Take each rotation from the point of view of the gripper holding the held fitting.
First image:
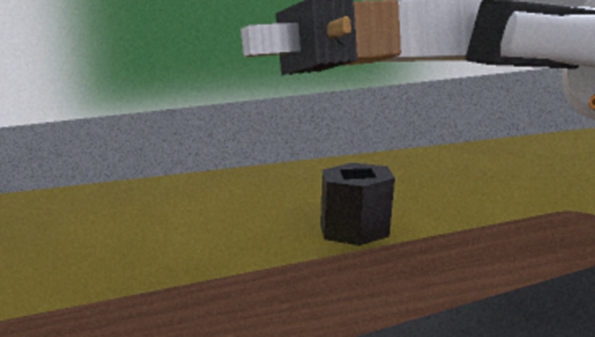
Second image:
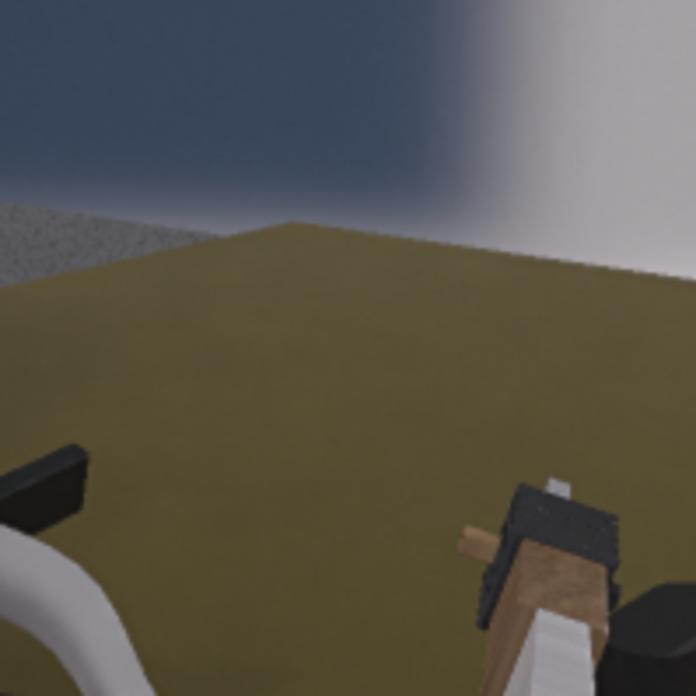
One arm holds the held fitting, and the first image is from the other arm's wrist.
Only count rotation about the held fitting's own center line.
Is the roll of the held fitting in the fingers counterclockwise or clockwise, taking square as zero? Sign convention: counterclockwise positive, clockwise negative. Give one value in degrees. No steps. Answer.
-18

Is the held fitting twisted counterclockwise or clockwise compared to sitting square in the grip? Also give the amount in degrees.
clockwise, 18°
